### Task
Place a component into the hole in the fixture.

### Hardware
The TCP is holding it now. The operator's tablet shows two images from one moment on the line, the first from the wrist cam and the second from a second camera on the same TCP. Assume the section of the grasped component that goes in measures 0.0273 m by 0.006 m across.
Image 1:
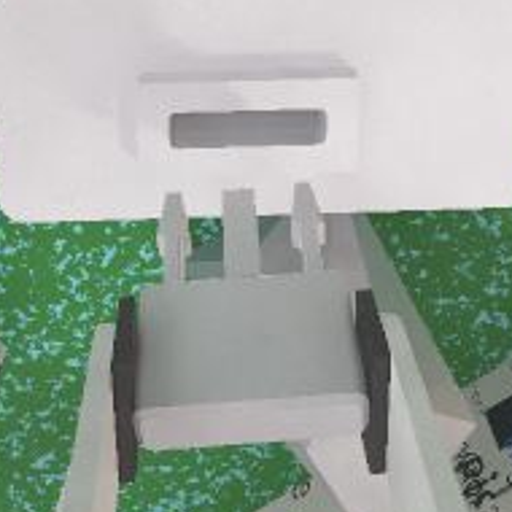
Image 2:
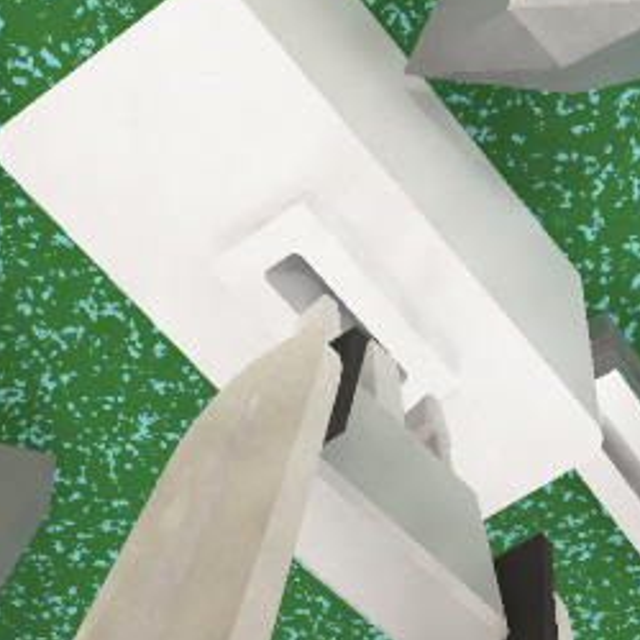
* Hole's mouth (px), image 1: (247, 128)
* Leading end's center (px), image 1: (239, 199)
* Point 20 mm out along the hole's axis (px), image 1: (254, 188)
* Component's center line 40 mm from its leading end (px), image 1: (251, 422)
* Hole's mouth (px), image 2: (337, 327)
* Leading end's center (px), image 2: (369, 363)
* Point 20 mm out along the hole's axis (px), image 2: (308, 417)
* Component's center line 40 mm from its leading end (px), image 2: (381, 574)
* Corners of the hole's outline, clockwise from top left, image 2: (260, 274), (296, 249), (411, 378), (375, 400)
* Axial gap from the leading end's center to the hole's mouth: 11.8 mm
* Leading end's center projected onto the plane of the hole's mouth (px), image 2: (381, 314)
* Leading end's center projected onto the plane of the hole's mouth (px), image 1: (236, 164)
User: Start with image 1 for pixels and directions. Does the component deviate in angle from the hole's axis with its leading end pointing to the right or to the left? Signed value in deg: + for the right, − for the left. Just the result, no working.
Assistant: 1
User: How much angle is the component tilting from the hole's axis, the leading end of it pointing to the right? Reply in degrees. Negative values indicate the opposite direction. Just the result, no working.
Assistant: 1
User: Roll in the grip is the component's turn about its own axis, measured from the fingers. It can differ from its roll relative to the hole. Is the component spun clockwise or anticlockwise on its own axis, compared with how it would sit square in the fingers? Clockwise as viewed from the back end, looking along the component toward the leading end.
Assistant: Anticlockwise
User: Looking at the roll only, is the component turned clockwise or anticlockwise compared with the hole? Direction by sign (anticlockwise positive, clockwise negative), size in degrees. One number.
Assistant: 4
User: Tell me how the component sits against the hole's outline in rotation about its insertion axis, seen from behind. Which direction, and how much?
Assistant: Counterclockwise, 4 degrees
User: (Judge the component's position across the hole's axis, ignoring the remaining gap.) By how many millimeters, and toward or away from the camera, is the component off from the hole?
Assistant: 6.9 mm away from the camera.
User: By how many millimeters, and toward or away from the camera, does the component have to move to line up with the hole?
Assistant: 6.9 mm toward the camera.
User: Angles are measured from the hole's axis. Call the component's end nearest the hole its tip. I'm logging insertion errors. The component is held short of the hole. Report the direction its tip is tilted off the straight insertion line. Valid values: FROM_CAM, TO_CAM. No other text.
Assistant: TO_CAM
